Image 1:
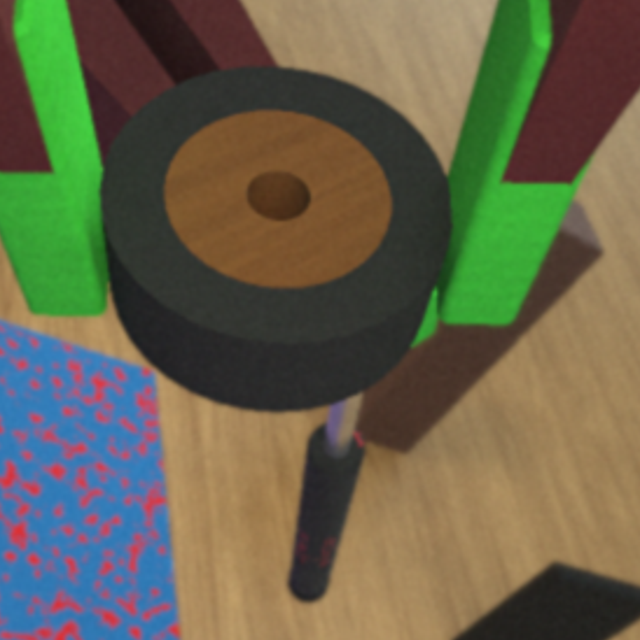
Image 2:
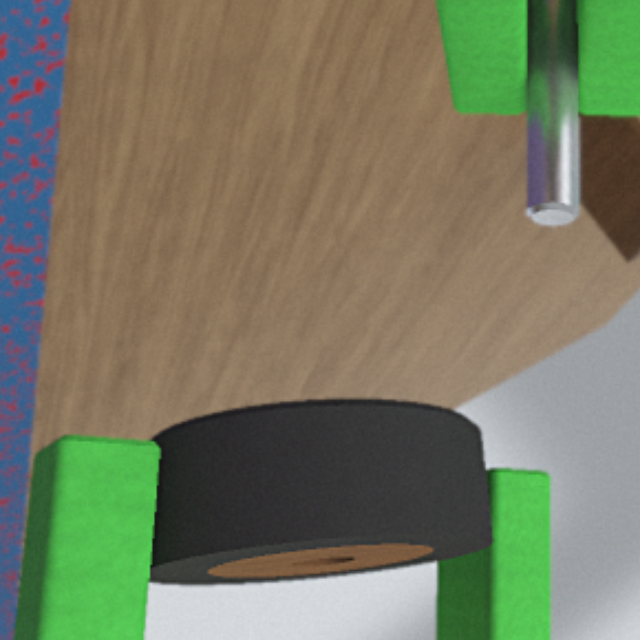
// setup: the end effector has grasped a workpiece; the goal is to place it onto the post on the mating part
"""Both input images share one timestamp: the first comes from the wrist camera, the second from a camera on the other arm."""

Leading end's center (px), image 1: [269, 281]
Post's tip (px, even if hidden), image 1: [380, 235]
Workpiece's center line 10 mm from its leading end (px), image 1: [277, 205]
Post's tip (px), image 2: [552, 217]
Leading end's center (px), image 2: [317, 441]
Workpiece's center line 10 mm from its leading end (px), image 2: [323, 549]
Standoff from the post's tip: 19 mm
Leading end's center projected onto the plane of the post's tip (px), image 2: [327, 244]
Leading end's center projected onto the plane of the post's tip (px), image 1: [266, 375]
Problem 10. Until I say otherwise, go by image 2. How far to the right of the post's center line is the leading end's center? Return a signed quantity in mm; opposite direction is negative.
-21
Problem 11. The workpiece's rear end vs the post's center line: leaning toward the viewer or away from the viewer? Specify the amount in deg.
5 deg toward
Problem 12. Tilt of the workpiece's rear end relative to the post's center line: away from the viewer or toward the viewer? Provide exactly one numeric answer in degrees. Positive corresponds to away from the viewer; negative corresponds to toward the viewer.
-5
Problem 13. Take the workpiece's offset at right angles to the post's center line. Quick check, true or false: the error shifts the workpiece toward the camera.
False
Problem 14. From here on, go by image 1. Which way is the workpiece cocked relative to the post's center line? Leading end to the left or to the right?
Left
